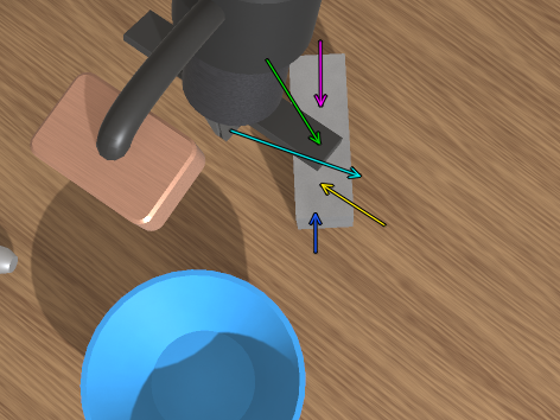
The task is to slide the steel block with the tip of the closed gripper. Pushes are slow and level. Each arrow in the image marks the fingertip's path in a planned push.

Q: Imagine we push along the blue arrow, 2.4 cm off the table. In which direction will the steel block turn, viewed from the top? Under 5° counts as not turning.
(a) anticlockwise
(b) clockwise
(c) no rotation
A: c
